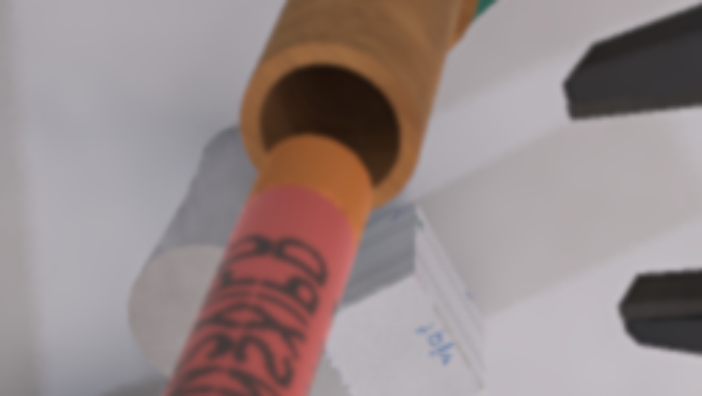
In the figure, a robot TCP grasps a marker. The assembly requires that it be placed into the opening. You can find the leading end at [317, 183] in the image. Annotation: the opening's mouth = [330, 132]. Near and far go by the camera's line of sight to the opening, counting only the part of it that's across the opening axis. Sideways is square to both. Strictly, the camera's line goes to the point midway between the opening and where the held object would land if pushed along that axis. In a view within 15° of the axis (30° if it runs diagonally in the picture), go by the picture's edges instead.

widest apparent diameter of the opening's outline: 148 px
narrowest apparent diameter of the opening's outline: 129 px
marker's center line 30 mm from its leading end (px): [261, 332]
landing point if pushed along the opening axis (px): [318, 182]
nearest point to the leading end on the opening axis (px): [330, 133]
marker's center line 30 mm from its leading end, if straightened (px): [268, 322]
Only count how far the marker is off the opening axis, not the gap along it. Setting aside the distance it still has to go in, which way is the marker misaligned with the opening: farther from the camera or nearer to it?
Farther
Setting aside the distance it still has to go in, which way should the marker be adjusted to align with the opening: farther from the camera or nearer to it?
Nearer
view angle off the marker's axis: 30°
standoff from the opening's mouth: 0.4 mm
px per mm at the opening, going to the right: 9.8
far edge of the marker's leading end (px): [304, 222]
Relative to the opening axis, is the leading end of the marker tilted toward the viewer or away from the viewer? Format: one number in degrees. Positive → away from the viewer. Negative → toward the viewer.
-2
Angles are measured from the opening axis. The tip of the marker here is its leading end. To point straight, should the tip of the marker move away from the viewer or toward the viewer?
away
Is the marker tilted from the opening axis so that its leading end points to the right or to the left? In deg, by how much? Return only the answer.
right, 1°
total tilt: 2°
